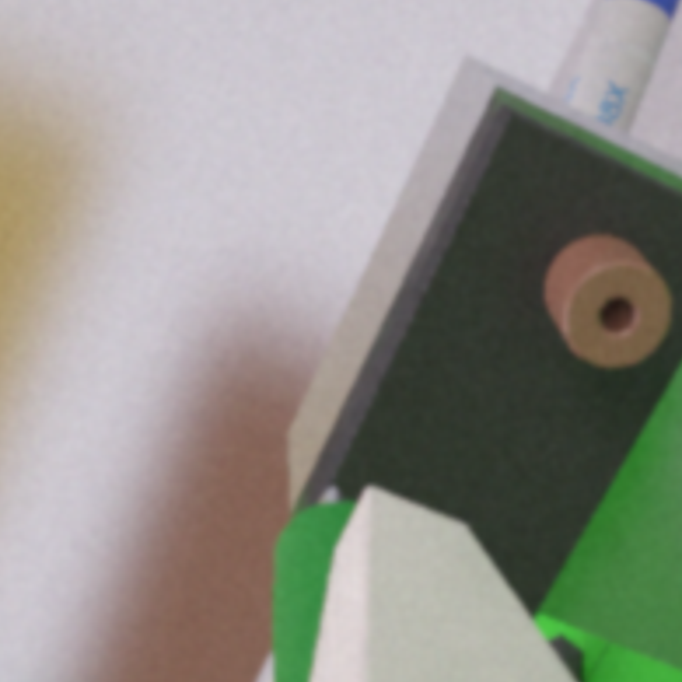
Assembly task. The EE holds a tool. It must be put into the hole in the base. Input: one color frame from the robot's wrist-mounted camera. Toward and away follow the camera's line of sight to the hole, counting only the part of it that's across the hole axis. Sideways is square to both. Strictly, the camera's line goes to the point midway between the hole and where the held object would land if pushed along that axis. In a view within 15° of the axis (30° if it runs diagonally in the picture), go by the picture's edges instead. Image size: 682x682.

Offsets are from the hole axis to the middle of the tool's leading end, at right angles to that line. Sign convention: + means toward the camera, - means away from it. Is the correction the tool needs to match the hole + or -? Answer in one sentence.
The correction is +.
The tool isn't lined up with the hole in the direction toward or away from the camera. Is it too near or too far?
Too far
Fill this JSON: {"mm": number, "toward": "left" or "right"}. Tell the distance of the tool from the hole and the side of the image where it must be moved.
{"mm": 30.9, "toward": "right"}
